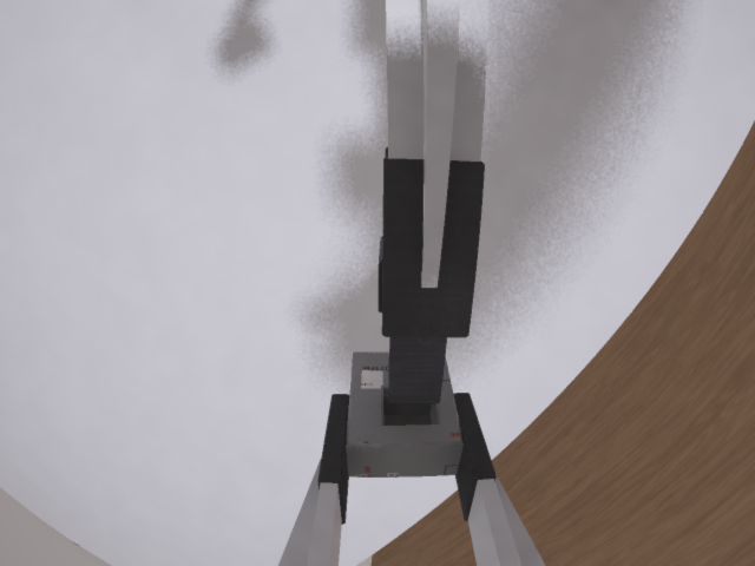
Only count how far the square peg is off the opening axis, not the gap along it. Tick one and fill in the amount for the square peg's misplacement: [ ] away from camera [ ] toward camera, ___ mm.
Toward camera, 1.8 mm
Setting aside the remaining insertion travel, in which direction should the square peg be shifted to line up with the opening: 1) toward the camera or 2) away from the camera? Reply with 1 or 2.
2
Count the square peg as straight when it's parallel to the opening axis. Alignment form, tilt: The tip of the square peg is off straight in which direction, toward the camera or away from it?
The tip is off straight by 5.1° toward the camera.
